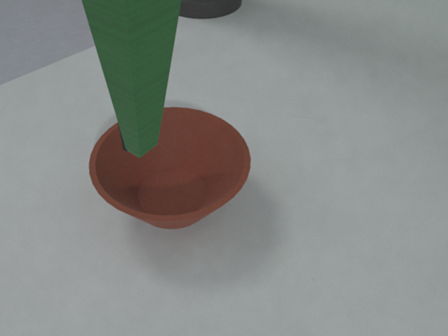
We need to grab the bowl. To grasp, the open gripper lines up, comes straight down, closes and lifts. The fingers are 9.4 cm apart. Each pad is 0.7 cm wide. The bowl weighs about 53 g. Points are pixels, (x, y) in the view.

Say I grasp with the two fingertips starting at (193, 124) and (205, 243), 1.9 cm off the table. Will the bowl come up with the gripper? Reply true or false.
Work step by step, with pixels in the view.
Way in: clear.
The fingers overlap it by 1.6 cm from their tips.
Width at the pads: 8.4 cm
Once gripped, the pads press on it about 20° from head-on.
Weight: about 53 g
Center of mass: (171, 179), 1.6 cm horizontally from the middle of where it's gripped
The pads can hold that.
Answer: true
